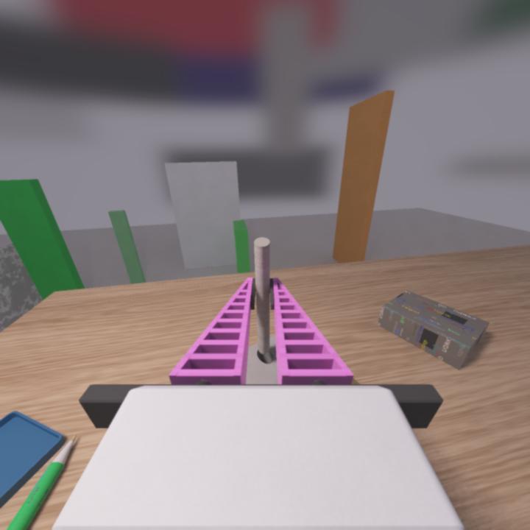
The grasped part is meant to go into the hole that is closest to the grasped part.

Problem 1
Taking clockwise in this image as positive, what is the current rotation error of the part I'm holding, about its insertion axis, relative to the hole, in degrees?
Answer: +32°
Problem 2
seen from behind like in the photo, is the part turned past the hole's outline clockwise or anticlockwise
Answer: clockwise
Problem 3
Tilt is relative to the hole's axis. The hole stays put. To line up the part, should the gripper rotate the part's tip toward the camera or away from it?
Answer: Rotate the tip 2° toward the camera.
